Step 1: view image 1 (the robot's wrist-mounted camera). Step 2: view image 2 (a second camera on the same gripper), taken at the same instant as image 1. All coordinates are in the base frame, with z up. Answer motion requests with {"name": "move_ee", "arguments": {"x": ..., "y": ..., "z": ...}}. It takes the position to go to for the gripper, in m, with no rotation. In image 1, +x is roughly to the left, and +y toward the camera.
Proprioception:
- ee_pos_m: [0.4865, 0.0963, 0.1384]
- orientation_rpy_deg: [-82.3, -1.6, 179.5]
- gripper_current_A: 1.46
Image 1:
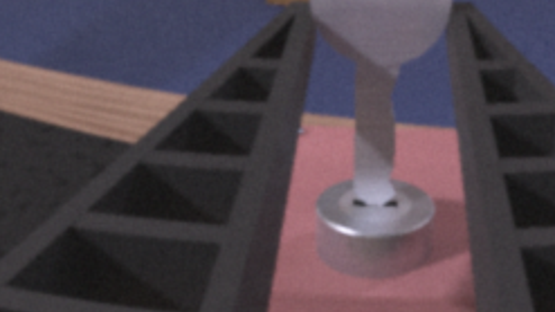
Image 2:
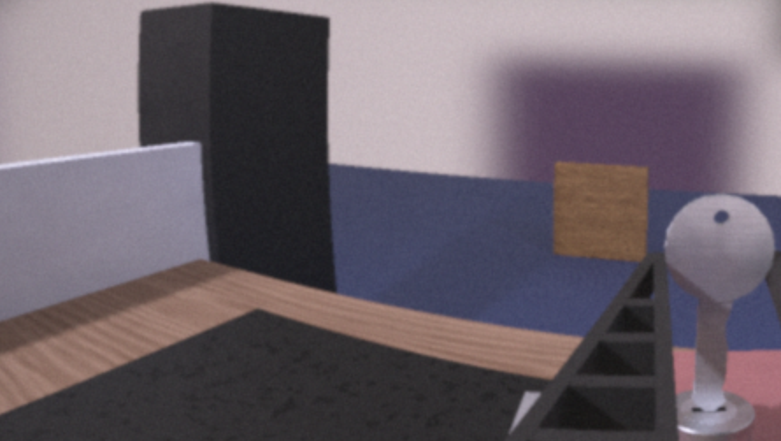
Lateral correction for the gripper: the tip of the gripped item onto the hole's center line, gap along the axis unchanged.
{"name": "move_ee", "arguments": {"x": 0.4865, "y": 0.0963, "z": 0.1384}}
